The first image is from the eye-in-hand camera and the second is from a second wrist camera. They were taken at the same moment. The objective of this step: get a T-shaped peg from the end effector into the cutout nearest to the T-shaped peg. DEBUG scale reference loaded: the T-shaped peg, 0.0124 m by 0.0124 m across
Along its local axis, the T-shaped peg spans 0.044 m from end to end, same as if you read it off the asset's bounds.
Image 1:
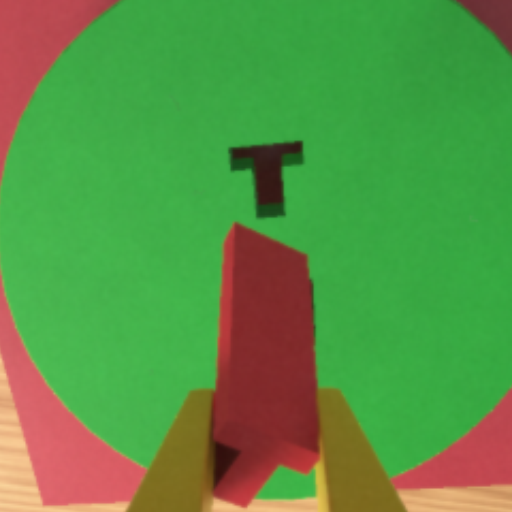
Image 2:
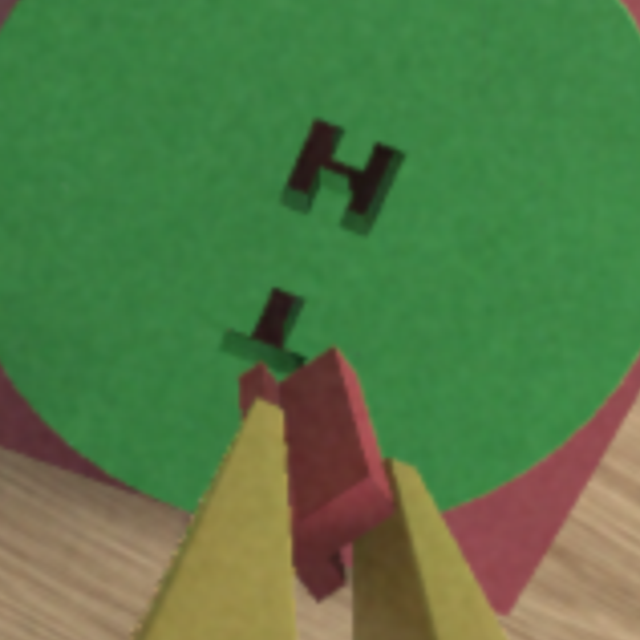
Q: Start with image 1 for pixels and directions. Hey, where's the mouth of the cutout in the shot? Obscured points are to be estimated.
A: (268,181)
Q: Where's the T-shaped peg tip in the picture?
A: (252,270)
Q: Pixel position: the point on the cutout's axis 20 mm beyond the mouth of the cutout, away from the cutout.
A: (265,220)
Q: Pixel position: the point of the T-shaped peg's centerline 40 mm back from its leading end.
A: (251,450)
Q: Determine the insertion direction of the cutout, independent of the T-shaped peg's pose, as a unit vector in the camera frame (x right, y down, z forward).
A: [0.08, -0.57, 0.82]
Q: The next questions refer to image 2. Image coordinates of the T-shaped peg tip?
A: (305,386)
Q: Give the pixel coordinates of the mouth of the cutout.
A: (273,329)
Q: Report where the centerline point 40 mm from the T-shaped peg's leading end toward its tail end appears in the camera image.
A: (330,513)
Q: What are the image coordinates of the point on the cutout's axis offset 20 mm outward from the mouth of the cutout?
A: (272,397)
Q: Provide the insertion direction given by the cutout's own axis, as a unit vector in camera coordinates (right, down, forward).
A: [0.02, -0.41, 0.91]
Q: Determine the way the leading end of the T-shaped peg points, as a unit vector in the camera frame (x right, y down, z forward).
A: [-0.04, -0.24, 0.97]
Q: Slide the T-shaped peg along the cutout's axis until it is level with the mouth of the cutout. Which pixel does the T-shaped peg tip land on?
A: (303,300)
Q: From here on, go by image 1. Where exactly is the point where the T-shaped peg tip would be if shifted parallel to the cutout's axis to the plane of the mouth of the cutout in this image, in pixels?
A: (257,216)
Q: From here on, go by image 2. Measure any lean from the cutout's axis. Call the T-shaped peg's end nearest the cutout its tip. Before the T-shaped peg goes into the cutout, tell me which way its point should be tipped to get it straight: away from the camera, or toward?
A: Toward
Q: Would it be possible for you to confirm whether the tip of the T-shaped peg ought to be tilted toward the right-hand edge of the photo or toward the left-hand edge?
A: It ought to be tilted toward the right-hand edge.
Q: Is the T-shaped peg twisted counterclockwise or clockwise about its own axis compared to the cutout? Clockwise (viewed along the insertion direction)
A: Clockwise
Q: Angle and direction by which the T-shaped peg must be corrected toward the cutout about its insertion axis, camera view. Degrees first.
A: 33° counterclockwise
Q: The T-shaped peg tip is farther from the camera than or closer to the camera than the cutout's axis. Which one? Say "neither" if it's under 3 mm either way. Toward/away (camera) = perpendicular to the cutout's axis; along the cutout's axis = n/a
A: Closer
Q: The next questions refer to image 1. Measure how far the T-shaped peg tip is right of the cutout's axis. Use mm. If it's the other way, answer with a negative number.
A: -1.2
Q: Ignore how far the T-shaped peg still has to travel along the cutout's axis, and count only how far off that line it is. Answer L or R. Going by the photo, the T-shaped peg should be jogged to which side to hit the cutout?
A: R
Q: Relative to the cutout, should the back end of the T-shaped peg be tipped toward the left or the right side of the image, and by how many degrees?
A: Toward the left side, 3 degrees
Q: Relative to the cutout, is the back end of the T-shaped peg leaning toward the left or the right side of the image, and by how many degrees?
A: Toward the right side, 3 degrees
